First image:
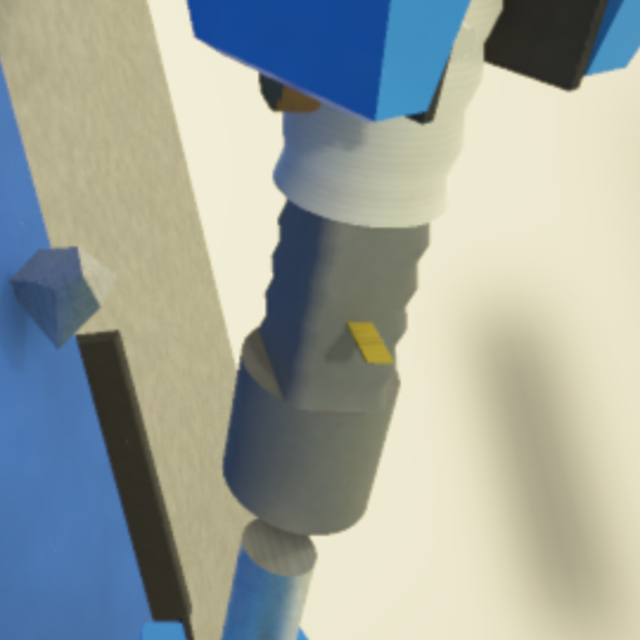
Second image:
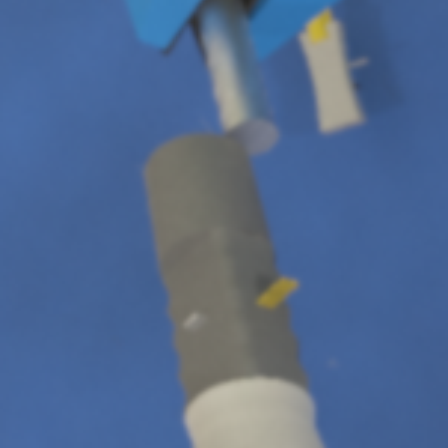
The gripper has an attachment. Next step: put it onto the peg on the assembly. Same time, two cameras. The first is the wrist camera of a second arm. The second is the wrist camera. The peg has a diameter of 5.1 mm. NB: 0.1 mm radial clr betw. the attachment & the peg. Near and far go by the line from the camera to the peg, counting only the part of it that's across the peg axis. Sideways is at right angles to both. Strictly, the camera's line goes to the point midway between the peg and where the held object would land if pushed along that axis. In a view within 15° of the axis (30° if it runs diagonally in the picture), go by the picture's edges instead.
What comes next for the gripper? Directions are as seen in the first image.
Shift the attachment 6.4 mm toward the viewer. Then push it straight on.
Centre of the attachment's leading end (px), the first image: [292, 481]
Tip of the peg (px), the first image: [279, 545]
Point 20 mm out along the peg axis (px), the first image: [332, 315]
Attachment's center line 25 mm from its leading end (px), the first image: [355, 196]
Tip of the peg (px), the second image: [251, 137]
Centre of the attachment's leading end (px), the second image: [197, 167]
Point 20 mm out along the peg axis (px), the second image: [297, 319]
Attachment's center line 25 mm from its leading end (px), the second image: [247, 405]
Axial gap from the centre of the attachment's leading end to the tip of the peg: 0.2 mm
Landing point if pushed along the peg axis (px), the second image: [196, 165]
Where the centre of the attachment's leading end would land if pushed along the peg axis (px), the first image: [292, 483]
